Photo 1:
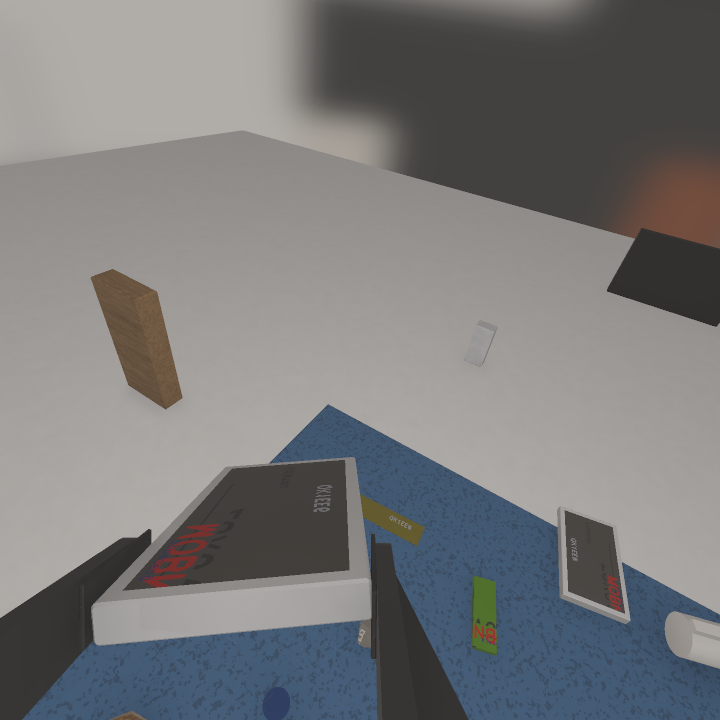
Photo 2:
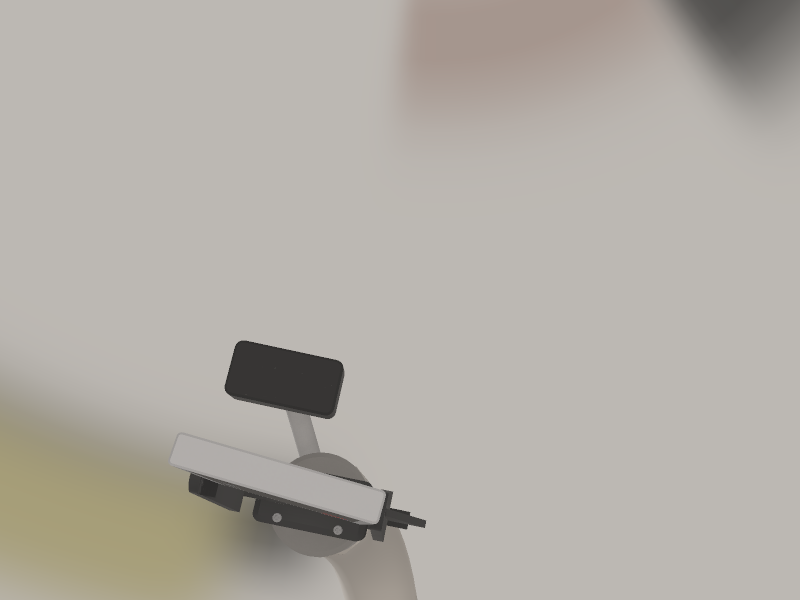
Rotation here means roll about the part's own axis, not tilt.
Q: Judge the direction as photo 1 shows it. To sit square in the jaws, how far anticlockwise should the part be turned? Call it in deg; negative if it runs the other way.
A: -4
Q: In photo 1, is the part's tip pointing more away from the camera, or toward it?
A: Away
